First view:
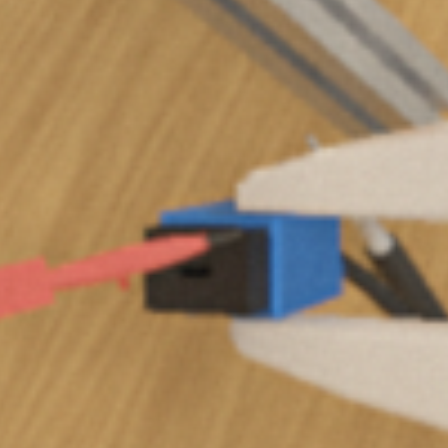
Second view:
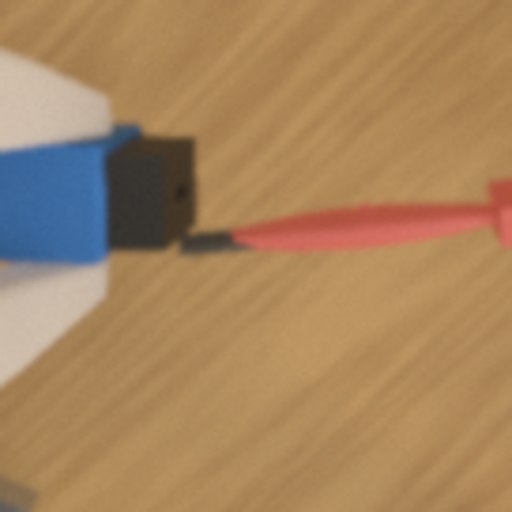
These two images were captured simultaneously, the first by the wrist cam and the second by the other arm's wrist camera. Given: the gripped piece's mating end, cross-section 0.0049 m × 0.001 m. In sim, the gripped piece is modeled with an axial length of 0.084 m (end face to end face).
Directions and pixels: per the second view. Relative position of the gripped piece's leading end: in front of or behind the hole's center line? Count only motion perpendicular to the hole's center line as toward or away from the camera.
In front

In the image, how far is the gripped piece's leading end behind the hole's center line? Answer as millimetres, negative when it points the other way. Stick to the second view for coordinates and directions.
-5.2

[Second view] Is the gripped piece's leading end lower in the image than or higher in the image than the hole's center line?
Lower

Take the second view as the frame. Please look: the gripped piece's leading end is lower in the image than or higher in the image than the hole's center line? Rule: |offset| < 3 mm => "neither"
Lower

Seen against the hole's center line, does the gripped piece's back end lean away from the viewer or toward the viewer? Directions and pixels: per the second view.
Away

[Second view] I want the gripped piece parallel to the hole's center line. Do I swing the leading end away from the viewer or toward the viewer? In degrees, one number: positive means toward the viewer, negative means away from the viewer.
-13

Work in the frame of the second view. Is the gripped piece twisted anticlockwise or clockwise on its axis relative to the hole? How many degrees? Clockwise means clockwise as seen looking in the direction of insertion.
Hard to tell from this view: probably between 9° anticlockwise and 44° anticlockwise. I'd look again from closer, or from another side.
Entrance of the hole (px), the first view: (194, 271)
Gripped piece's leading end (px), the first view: (231, 236)
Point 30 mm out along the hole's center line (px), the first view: (100, 298)
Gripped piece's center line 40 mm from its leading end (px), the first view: (39, 283)
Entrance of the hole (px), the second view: (181, 191)
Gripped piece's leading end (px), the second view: (179, 244)
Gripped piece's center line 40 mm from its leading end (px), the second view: (478, 215)
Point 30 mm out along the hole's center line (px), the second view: (400, 196)
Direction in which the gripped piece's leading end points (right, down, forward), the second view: [-0.99, 0.08, -0.07]
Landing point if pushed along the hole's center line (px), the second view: (168, 244)
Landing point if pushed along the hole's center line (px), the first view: (235, 235)

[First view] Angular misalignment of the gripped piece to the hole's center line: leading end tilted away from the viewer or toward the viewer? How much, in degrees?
Toward, 15°

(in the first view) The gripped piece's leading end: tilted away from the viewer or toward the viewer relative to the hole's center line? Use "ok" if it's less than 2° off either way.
Toward
